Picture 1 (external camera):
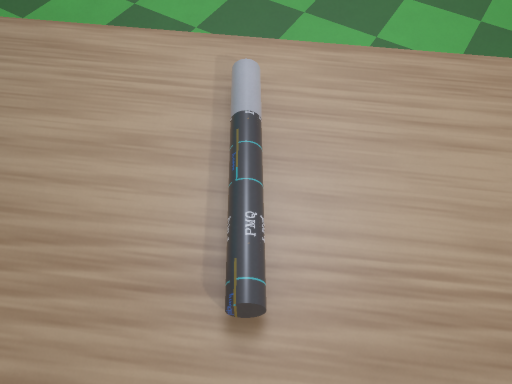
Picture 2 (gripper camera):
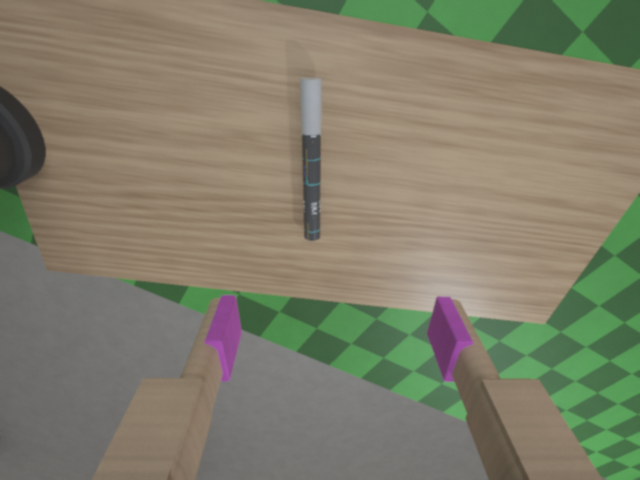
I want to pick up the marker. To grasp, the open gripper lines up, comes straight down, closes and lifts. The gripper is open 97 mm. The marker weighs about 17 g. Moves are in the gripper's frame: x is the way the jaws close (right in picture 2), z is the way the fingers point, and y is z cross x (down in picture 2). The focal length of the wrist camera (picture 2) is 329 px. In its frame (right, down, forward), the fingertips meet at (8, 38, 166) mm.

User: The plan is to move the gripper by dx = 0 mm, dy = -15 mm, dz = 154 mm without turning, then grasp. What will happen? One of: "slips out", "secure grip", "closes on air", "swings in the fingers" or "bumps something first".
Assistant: secure grip

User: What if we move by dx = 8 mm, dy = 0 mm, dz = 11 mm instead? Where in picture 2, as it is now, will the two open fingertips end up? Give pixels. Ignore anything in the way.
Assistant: (258, 299) and (439, 300)

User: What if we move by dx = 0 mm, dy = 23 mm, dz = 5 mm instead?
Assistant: (246, 338) and (420, 338)

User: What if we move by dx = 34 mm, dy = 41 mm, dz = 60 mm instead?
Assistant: (310, 296) and (443, 296)

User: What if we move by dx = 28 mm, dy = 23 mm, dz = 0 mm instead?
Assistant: (295, 346) and (473, 346)
